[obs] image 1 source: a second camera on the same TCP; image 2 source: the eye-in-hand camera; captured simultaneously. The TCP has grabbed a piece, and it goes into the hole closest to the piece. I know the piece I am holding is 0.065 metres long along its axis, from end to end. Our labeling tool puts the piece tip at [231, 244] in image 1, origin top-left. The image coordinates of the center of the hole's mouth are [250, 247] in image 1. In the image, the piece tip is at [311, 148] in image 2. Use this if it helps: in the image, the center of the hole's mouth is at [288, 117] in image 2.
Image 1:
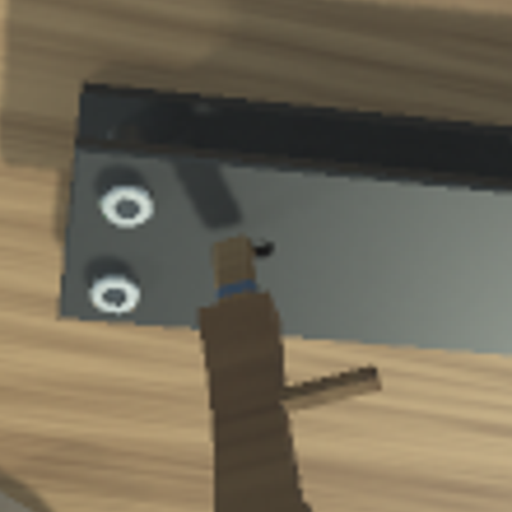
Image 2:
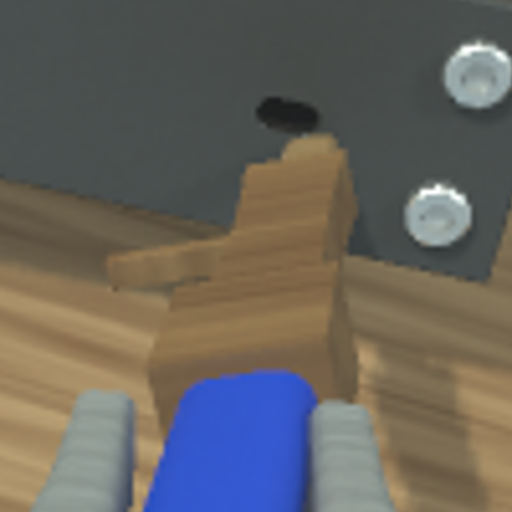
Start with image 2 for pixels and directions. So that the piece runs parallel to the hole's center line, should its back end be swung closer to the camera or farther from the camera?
farther

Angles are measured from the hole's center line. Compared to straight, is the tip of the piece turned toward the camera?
No

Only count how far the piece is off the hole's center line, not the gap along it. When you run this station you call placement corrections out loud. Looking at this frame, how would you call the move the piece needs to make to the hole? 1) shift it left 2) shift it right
1

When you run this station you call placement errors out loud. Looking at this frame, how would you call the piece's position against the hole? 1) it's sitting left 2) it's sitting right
2

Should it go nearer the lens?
Yes

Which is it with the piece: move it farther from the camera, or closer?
Move it closer to the camera, 2 mm.

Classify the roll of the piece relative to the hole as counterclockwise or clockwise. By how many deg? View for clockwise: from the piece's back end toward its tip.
counterclockwise, 24.6°

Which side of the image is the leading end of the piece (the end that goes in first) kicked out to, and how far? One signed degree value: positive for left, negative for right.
-3.3°

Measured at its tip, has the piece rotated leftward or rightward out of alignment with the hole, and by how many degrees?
Rightward, 3.3°
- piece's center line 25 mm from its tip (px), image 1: [255, 462]
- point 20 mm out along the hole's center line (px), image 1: [258, 399]
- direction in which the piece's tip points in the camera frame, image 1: [-0.10, -0.67, 0.74]
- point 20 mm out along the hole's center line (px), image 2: [276, 241]
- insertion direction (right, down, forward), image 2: [0.05, -0.41, 0.91]
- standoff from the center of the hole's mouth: 1 mm
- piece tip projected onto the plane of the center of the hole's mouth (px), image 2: [311, 140]
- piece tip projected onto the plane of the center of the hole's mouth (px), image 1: [230, 234]

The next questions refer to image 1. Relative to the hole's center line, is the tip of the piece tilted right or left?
left

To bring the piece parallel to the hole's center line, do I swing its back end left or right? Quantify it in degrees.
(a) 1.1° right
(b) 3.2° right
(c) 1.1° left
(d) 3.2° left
d
